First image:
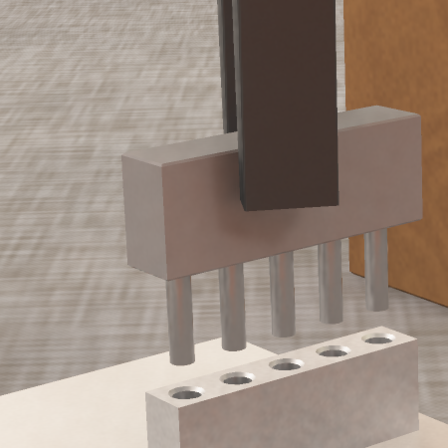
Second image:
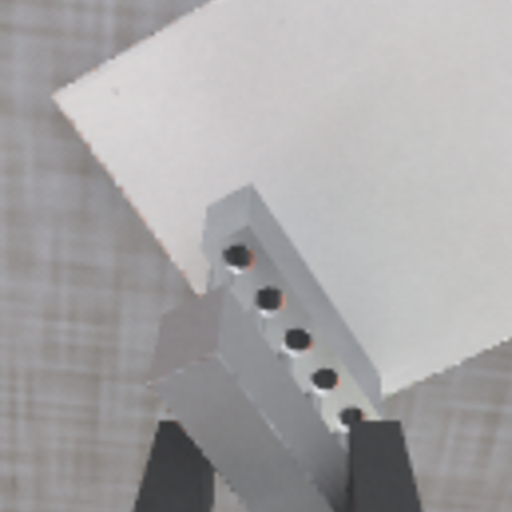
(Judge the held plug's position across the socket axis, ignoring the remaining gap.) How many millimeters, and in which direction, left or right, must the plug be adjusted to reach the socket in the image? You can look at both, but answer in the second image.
2.2 mm, right

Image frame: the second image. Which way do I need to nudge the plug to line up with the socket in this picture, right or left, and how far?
Right, 2.2 mm

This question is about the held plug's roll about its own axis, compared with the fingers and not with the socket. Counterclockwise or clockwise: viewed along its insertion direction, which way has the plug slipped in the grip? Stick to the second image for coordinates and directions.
It has slipped counterclockwise in the grip.

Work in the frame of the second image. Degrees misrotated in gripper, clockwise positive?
-30°

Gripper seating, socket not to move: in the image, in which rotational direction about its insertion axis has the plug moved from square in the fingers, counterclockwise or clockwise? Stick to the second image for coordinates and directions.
Counterclockwise
